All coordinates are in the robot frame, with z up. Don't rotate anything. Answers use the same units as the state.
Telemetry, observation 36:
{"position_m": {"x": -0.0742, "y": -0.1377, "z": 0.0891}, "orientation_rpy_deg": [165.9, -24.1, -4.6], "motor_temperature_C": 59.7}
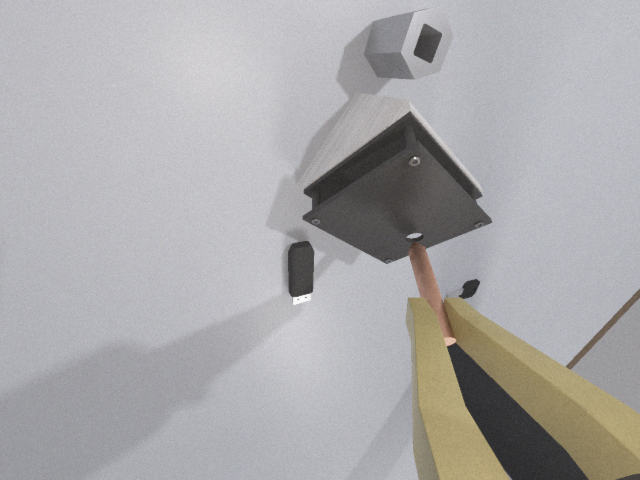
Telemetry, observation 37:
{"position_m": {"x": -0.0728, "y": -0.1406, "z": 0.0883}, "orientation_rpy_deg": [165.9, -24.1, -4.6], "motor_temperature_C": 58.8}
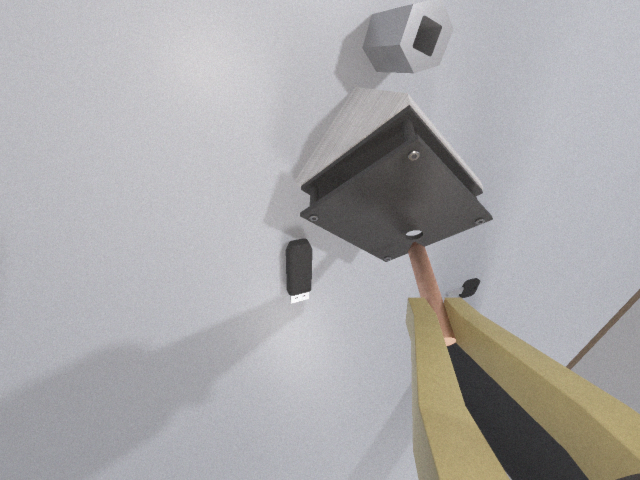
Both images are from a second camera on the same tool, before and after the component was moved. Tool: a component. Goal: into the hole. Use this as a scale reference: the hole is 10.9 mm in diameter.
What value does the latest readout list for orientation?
[165.9, -24.1, -4.6]

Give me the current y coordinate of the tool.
-0.1406 m
